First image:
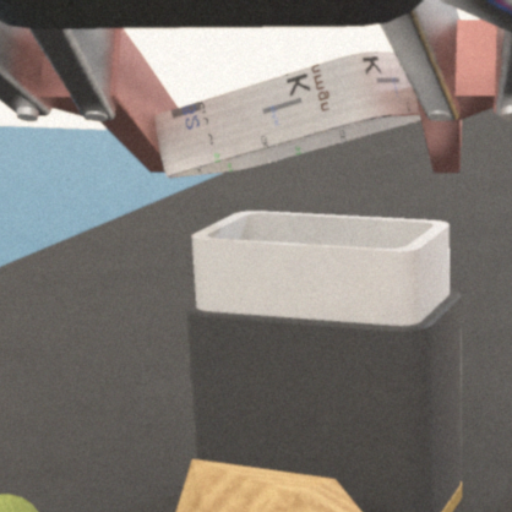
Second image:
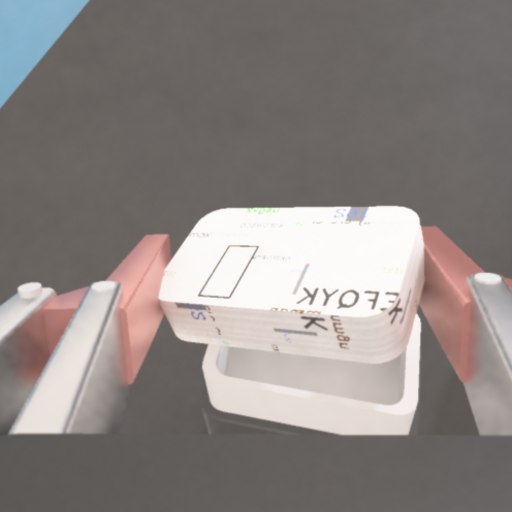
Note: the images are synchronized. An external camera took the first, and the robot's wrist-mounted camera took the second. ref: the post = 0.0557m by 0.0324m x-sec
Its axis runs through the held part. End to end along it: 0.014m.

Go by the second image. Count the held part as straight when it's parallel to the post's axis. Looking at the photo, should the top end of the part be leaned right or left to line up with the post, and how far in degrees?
Right, 14°
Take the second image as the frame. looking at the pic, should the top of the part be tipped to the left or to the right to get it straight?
right
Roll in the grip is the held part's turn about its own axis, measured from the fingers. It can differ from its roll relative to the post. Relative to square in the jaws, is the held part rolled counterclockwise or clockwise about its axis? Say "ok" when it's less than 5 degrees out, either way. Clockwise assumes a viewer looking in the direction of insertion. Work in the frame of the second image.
Clockwise
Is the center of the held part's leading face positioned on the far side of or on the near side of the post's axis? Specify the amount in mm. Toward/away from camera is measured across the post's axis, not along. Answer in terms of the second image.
1.1 mm to the far side
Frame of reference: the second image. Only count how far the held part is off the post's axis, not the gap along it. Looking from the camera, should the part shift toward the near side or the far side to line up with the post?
Near side
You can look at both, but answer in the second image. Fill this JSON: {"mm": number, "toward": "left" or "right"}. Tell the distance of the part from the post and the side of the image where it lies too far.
{"mm": 4.2, "toward": "left"}
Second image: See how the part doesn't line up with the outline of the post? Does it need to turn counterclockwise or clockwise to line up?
counterclockwise
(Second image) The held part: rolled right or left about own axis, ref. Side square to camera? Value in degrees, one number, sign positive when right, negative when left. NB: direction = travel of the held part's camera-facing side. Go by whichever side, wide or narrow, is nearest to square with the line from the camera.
-32
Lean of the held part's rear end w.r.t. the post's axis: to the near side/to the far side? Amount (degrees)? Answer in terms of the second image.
11 degrees to the far side
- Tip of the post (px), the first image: (322, 229)
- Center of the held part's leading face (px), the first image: (302, 146)
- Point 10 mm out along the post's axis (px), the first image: (320, 188)
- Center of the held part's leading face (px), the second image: (296, 296)
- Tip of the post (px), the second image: (312, 342)
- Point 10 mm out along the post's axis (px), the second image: (312, 322)
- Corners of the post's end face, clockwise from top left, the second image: (227, 281), (421, 309), (417, 418), (198, 377)
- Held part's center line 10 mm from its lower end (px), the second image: (286, 266)
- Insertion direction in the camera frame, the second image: [0.09, 0.69, 0.72]
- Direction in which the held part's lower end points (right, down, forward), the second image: [0.31, 0.79, 0.52]
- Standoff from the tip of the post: 19.6 mm
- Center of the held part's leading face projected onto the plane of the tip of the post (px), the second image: (297, 339)
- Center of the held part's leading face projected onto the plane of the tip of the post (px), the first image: (305, 228)
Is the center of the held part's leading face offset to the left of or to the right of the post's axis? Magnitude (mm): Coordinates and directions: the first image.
3.8 mm left
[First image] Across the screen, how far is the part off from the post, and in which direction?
3.8 mm to the left
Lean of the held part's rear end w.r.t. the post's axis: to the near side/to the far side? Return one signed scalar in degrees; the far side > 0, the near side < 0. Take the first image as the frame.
14
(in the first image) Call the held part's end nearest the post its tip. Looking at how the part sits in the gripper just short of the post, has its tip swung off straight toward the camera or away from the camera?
Its tip has swung 14° toward the camera.
